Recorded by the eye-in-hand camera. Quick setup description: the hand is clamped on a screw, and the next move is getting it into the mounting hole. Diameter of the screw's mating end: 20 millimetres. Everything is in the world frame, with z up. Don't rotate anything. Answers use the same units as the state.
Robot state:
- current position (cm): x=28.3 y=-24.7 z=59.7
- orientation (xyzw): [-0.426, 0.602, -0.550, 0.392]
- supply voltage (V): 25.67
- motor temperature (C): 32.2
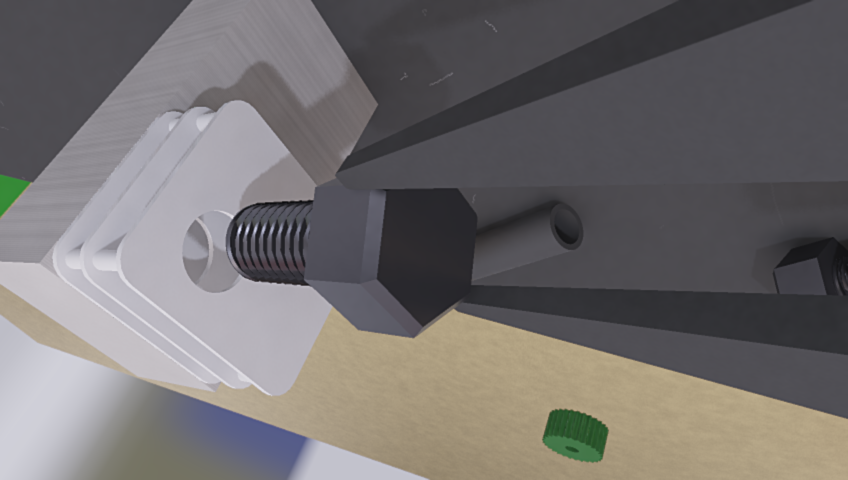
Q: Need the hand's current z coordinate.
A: 59.7
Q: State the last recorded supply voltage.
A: 25.67 V
